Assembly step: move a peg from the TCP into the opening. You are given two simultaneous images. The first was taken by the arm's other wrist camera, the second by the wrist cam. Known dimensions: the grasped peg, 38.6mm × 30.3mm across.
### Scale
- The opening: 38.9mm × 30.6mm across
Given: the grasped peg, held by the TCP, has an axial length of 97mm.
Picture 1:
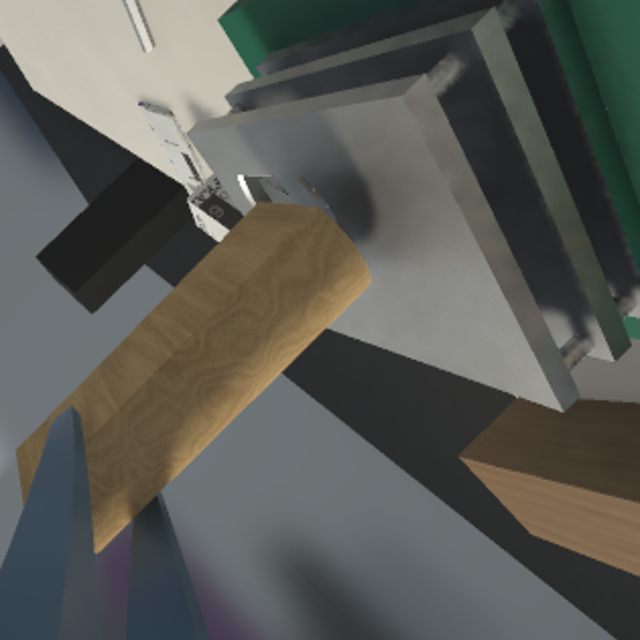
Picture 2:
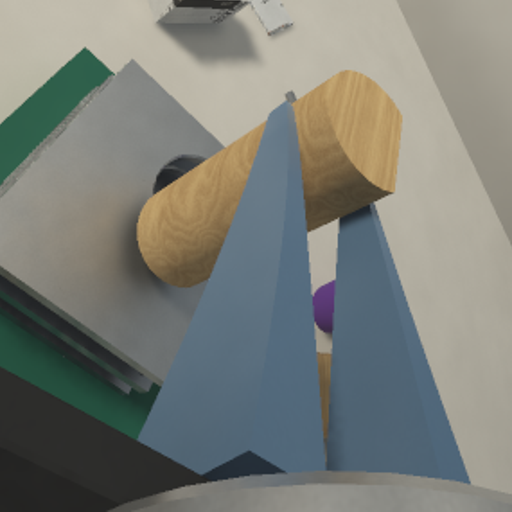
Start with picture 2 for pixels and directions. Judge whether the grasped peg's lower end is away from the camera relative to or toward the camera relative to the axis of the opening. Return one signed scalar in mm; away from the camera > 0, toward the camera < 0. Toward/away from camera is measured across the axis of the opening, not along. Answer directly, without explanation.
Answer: -17.5
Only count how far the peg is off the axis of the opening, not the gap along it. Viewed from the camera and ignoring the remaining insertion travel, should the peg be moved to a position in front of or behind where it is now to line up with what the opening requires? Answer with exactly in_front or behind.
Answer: behind
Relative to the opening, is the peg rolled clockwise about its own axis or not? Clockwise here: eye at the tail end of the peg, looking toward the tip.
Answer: No
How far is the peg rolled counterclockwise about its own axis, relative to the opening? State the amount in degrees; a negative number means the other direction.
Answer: 3.1
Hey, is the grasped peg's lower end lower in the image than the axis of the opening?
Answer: Yes
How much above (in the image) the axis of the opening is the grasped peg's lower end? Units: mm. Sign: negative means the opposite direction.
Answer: -10.9
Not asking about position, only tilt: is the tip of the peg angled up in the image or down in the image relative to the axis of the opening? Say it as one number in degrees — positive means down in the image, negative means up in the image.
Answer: 5.0
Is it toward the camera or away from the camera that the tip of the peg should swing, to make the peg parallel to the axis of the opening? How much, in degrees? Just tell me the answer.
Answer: Away, 1.5°
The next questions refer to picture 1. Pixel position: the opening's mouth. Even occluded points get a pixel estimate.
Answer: (288, 208)
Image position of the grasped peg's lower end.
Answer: (310, 235)
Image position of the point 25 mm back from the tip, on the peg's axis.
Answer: (240, 306)
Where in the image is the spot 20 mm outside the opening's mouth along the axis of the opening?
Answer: (238, 257)
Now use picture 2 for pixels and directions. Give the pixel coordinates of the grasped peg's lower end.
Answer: (183, 235)
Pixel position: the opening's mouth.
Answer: (195, 200)
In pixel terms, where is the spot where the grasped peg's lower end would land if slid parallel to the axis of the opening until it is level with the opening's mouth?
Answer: (171, 240)
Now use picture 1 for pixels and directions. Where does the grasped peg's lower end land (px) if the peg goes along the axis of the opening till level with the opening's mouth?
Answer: (333, 213)
